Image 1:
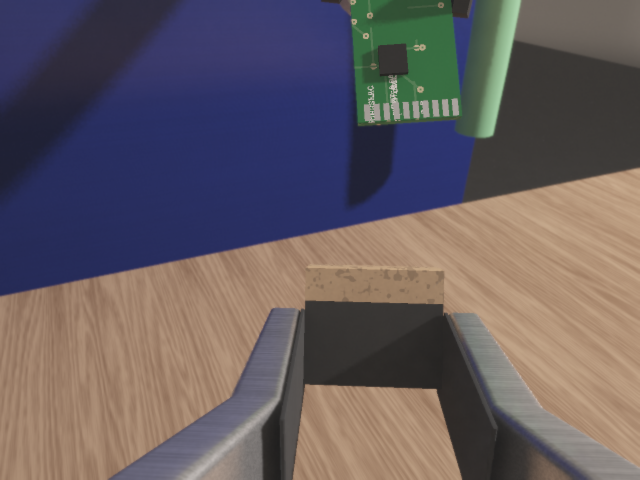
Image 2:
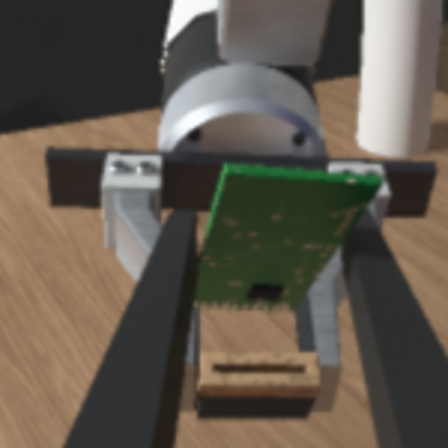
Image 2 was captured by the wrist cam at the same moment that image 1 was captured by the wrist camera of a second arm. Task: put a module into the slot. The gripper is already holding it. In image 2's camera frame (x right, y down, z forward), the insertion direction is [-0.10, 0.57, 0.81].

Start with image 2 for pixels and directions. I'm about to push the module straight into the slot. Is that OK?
Not yet. Tilt the module's tail end 6° left and 8° to the far side, pivoting on its tip. Shift the module 6.8 mm right. Then guide it straight in.
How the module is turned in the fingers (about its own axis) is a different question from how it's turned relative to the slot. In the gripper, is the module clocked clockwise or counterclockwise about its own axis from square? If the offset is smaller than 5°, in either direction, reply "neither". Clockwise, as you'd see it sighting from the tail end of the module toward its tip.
neither
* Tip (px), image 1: (409,121)
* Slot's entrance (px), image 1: (373,266)
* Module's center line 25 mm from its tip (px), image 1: (400,10)
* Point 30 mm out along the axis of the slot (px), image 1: (376,122)
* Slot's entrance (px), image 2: (260,368)
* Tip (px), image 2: (240,306)
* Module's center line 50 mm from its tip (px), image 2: (292,201)
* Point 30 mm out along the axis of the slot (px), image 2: (274,311)
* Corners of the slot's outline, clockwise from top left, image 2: (213,363), (307,364), (307,373), (213,372)
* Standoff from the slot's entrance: 30.1 mm
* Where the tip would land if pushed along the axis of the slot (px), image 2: (231,364)
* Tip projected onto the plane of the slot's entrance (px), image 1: (406,267)
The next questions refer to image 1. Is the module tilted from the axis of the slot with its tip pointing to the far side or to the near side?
Near side
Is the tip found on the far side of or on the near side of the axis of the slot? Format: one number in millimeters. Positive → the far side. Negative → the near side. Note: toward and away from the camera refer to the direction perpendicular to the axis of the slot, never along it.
-0.3
